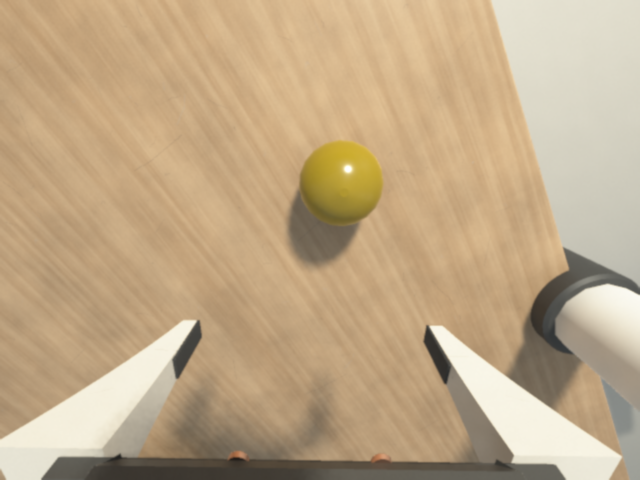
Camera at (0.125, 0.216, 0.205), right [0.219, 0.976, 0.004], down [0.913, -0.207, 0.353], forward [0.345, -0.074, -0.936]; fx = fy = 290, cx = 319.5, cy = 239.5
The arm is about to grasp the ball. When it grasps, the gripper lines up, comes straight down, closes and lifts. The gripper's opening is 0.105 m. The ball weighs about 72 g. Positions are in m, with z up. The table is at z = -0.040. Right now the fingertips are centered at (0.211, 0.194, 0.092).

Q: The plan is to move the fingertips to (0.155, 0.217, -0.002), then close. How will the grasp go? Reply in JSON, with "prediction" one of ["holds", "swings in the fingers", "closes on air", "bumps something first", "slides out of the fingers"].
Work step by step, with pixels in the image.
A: Open fingertips: (255, 172) and (405, 176)
Their height above the table: 0.038 m
Way in: clear.
The fingers overlap it by 0.023 m from their tips.
Width at the pads: 0.058 m
Once gripped, the pads press on it about 15° from head-on.
Weight: about 72 g
Center of mass: (340, 184), 0.008 m horizontally from the middle of where it's gripped
The pads can hold that.
Answer: {"prediction": "holds"}

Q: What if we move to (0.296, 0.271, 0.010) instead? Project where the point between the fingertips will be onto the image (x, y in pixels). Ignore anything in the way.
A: (431, 332)

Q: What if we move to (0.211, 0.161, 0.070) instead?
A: (255, 315)

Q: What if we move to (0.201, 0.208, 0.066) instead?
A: (336, 280)

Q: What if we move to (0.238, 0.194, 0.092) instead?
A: (326, 373)

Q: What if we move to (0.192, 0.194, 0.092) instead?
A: (303, 296)

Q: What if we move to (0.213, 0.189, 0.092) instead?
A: (305, 336)

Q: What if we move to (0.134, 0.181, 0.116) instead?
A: (216, 188)

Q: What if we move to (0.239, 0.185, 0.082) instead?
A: (309, 364)
